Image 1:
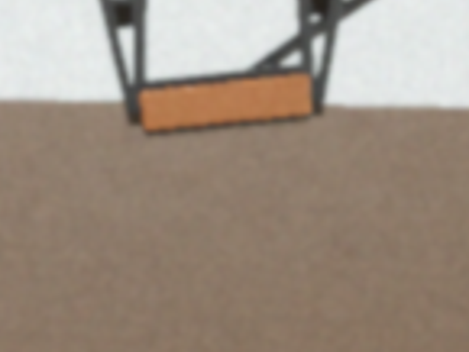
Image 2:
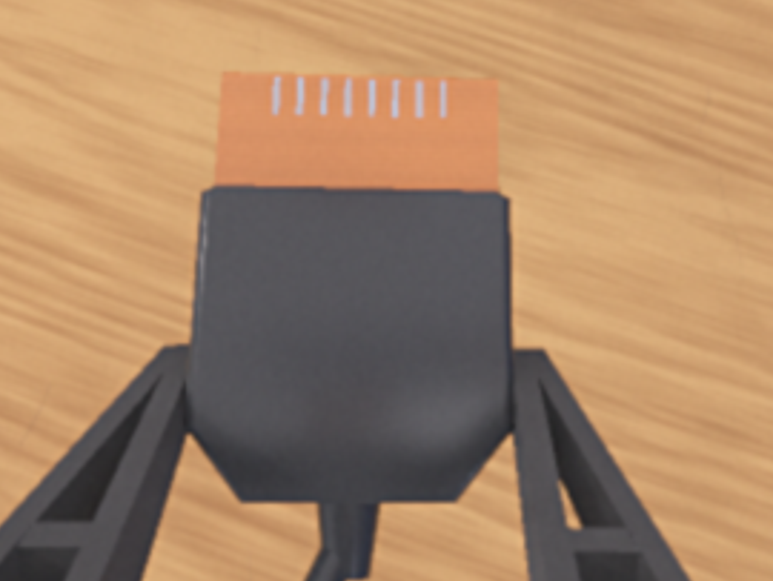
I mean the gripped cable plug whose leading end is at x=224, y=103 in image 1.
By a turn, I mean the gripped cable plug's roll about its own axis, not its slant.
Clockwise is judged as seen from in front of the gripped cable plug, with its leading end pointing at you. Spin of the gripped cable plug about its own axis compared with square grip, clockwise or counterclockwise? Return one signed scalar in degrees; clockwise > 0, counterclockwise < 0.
-3
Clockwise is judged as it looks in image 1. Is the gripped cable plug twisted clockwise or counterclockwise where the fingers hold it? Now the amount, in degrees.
counterclockwise, 3°
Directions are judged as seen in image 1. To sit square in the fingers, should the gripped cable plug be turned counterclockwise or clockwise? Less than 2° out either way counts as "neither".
clockwise
